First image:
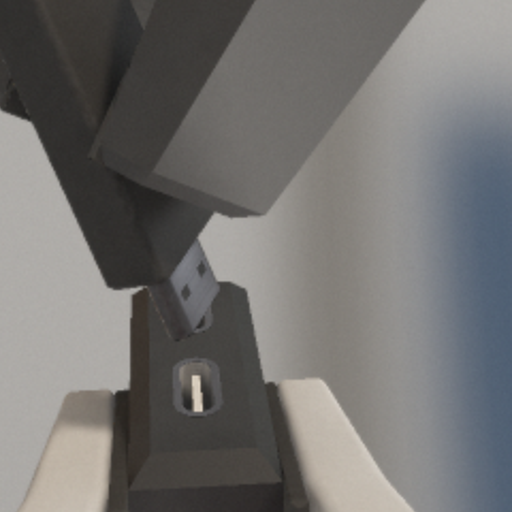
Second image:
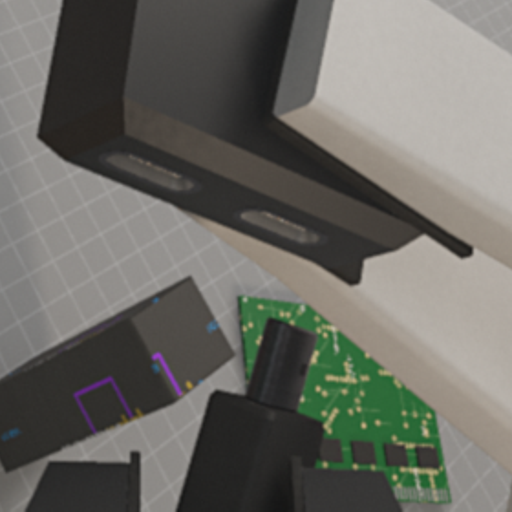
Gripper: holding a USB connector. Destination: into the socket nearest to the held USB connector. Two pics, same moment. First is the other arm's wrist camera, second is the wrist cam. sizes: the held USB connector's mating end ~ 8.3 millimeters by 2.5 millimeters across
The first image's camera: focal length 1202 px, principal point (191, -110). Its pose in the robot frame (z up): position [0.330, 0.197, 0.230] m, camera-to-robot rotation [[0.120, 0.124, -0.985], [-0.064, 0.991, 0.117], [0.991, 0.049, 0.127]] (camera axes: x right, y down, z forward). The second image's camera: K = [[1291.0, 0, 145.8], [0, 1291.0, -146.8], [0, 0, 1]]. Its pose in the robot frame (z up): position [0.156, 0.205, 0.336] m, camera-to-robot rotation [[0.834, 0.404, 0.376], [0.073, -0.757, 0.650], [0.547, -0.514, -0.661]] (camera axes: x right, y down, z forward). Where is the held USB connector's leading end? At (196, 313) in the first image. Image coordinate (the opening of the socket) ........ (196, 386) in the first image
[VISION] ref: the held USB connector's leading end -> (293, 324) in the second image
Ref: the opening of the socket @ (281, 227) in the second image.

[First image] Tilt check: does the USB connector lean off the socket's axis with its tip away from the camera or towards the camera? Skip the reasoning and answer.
Away
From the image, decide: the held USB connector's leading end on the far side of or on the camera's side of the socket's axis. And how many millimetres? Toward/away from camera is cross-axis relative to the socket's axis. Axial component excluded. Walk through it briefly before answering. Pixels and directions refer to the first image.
The first image: tip at (196, 313), socket at (196, 386)
The second image: tip at (293, 324), socket at (281, 227)
Let g be the gap along the axis, d the offset away from the first image's camera, and s the offset to the right in the first image
s ≈ 0.2 mm
In the first image it looks 6.1 mm out along the axis: 0.87 g + 0.5 d = 6.1
In the second image it looks 8.2 mm out along the axis: 0.94 g - 0.23 d - 0.26 s = 8.2
Solving: g = 8.3 mm, d = -2.2 mm
Answer: 2.2 mm to the camera's side
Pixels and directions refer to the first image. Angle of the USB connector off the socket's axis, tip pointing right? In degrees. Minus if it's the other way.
+21
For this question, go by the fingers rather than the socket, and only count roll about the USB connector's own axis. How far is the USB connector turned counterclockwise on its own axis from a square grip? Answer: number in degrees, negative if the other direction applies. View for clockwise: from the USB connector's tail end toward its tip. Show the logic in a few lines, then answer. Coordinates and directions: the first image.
Across its tip, its midline runs from (184, 315) to (207, 312)
Square in the fingers, that would run from (188, 311) to (204, 316)
So it's rolled about 27° counterclockwise
Answer: +27
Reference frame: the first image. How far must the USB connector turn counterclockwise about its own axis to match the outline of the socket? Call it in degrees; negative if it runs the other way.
+28
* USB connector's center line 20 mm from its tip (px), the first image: (109, 120)
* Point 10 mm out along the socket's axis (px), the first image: (193, 285)
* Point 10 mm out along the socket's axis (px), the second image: (273, 338)
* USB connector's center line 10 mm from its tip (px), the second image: (260, 441)
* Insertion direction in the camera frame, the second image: [0.13, -0.80, 0.58]
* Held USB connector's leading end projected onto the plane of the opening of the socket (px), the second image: (298, 234)
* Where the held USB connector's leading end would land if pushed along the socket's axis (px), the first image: (199, 398)
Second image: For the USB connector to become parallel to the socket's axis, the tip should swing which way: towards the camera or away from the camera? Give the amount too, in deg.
17° away
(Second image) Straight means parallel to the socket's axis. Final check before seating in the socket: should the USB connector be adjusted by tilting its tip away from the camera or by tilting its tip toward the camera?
It should be adjusted by tilting its tip 17° away from the camera.
